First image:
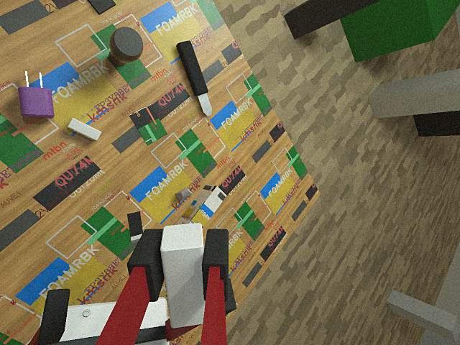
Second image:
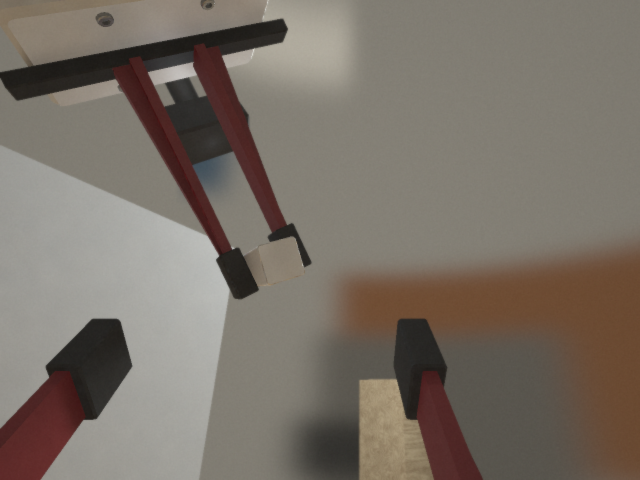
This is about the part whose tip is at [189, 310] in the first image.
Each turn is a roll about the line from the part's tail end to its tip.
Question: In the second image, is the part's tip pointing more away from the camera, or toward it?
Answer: Toward
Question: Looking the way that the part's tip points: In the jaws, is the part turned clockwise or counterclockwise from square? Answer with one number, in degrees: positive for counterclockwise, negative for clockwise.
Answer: 9.3
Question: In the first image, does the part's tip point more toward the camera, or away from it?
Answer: Away
